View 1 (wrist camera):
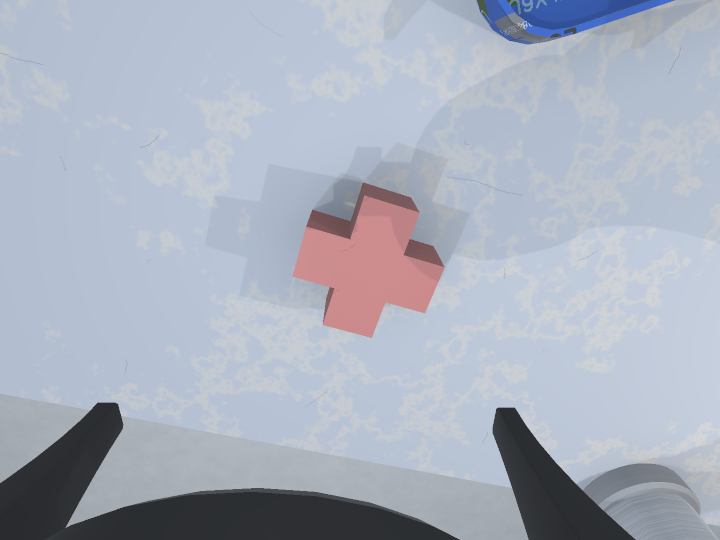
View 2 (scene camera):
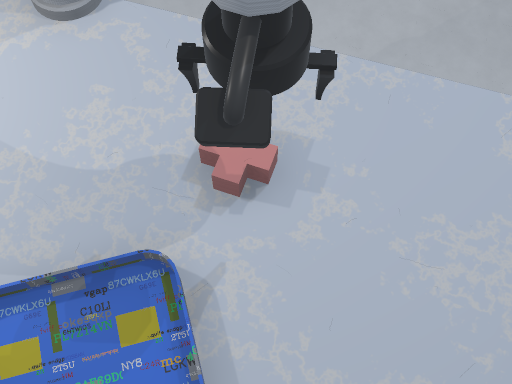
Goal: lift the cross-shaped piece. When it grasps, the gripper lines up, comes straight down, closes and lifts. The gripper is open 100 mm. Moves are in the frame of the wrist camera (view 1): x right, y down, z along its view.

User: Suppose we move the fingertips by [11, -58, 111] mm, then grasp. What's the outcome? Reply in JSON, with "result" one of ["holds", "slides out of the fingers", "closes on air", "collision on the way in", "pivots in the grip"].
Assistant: {"result": "holds"}
